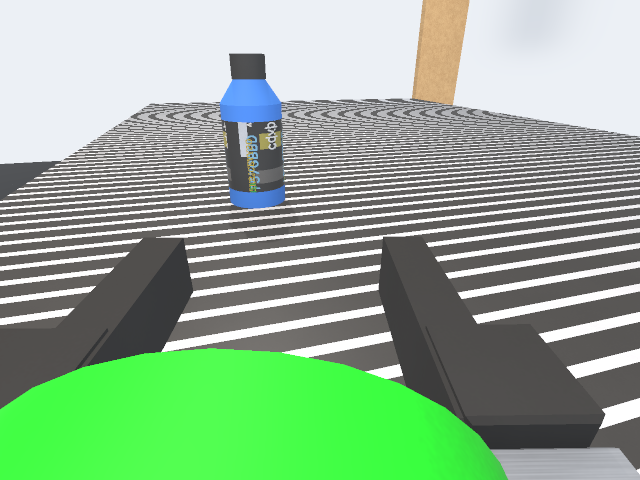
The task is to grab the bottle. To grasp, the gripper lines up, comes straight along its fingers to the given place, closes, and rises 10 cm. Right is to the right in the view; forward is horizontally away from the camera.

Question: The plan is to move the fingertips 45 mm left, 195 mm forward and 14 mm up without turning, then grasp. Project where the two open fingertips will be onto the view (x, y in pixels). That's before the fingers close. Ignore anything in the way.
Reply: [210, 130] and [291, 130]

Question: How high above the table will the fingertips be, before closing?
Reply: 66 mm

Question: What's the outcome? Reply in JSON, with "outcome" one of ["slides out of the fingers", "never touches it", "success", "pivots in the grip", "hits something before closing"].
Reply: {"outcome": "slides out of the fingers"}

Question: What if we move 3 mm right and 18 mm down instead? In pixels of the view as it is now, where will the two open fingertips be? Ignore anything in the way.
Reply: [204, 305] and [383, 303]

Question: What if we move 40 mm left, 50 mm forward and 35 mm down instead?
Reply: [155, 274] and [283, 273]

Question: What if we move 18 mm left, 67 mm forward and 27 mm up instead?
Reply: [189, 145] and [326, 145]
